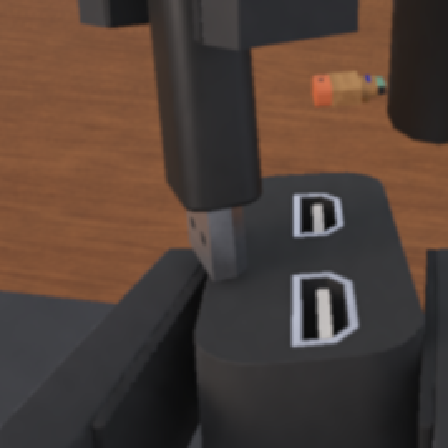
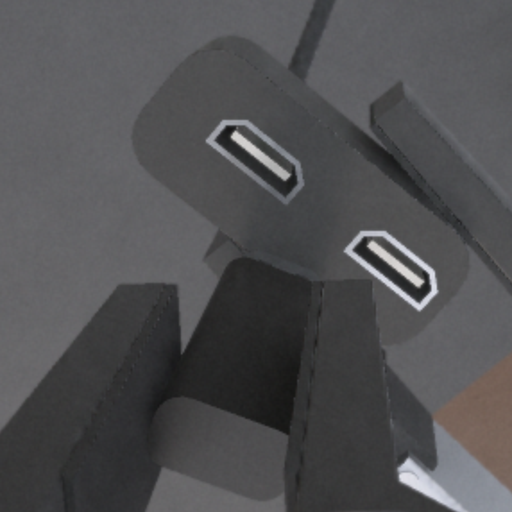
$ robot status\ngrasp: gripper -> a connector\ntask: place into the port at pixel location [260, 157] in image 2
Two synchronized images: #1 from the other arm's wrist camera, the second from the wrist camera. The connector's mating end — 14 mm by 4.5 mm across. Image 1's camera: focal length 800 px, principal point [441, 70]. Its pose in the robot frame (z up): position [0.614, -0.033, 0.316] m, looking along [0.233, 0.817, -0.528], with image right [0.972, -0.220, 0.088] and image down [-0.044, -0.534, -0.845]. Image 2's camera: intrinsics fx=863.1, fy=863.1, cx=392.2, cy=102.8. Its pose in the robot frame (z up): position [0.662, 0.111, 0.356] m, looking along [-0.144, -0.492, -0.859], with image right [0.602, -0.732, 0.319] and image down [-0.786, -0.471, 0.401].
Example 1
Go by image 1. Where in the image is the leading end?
[219, 259]
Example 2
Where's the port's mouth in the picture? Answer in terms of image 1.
[317, 213]
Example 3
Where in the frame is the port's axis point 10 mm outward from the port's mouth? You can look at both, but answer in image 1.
[315, 147]
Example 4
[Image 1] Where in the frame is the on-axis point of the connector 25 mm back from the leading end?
[201, 62]
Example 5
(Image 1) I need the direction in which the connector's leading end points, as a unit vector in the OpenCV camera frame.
[0.04, 0.98, 0.18]
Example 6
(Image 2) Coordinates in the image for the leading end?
[282, 271]
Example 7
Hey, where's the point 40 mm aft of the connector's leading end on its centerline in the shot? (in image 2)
[235, 410]
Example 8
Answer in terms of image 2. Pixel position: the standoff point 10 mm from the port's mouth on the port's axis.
[251, 175]
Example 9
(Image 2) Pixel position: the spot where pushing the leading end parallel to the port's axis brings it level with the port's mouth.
[282, 270]
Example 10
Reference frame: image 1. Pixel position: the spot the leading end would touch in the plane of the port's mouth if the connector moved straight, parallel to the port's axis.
[219, 262]
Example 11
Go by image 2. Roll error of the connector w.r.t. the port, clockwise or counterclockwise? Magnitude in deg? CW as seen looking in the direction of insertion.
Counterclockwise, 18°
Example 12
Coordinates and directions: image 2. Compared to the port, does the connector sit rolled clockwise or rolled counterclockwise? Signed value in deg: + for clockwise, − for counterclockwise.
-18
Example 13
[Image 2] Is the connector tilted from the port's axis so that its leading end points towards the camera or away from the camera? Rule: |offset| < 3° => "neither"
neither
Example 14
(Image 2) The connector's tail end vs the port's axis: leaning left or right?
Left
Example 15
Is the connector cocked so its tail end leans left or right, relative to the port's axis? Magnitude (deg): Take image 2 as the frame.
Left, 2°
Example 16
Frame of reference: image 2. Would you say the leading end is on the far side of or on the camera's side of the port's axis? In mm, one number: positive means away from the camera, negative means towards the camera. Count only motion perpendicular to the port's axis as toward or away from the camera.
17
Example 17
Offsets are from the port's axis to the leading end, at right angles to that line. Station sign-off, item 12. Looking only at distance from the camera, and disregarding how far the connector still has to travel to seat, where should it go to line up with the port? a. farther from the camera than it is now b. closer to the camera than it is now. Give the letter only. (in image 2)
b
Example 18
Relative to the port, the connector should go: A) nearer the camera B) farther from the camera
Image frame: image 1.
B
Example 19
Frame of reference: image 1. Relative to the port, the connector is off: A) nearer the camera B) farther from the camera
A
